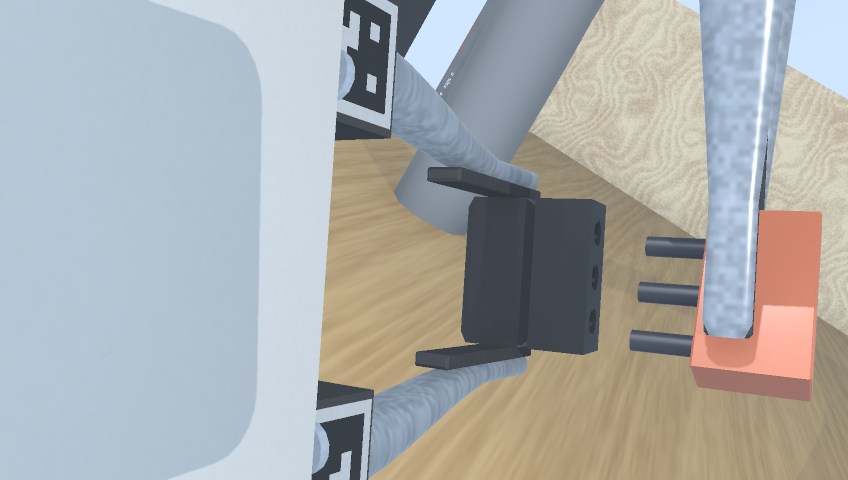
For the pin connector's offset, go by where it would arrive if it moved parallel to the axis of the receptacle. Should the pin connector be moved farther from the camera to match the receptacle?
Yes
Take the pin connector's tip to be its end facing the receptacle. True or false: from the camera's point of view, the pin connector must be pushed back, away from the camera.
True
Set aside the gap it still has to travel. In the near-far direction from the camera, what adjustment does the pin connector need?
Move it farther from the camera.
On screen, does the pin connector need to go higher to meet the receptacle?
Yes
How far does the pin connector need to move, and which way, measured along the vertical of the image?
2 mm toward the top
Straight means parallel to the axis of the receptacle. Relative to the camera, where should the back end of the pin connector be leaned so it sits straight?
Away from the camera
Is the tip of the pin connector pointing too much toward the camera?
No
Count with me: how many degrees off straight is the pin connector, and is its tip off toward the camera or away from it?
2 degrees, away from the camera.
